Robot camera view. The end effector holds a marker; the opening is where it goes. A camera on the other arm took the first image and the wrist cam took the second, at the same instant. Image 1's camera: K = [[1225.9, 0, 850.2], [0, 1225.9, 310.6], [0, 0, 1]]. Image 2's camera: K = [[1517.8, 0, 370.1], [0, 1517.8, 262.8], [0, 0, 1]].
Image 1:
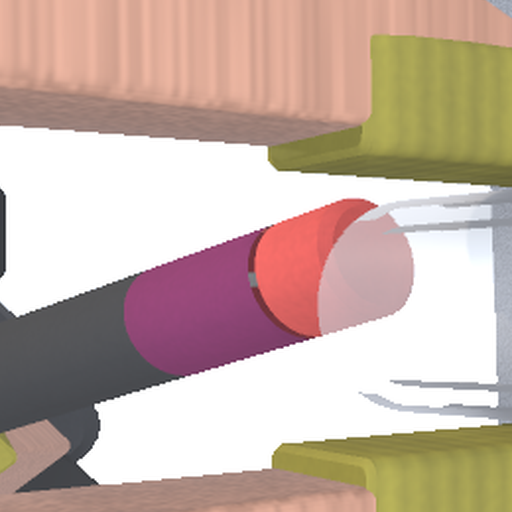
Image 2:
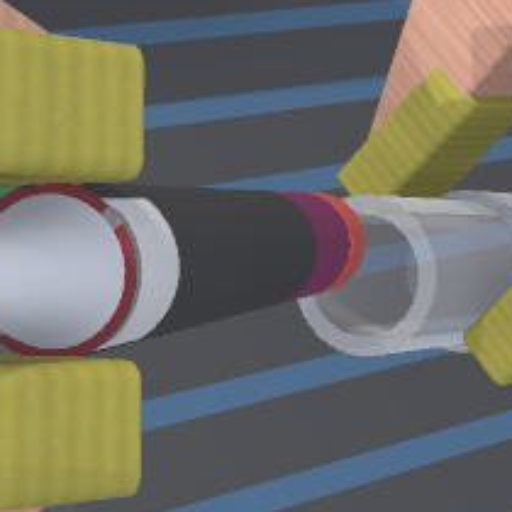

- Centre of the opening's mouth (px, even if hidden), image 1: x=418, y=306
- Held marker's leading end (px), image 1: x=375, y=255
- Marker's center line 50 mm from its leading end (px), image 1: x=57, y=360
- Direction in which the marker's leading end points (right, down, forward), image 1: [0.89, -0.23, -0.40]
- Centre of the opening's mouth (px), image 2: x=363, y=275
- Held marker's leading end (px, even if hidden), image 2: x=317, y=242
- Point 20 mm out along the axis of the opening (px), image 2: x=281, y=279
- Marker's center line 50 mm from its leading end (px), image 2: x=203, y=254
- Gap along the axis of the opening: 6.4 mm
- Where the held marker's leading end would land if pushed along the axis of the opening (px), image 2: x=342, y=242
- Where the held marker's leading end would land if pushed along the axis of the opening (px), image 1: x=412, y=253
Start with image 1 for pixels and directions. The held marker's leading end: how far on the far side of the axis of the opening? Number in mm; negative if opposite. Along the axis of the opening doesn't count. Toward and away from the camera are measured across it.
-0.3
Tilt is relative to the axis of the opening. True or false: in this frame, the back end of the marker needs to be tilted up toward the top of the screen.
True
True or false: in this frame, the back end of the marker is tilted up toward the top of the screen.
False
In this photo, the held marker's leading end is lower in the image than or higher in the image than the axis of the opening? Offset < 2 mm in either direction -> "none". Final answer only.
Higher
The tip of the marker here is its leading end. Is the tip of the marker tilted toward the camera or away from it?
away
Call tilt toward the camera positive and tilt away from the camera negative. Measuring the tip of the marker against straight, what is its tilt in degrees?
-13°
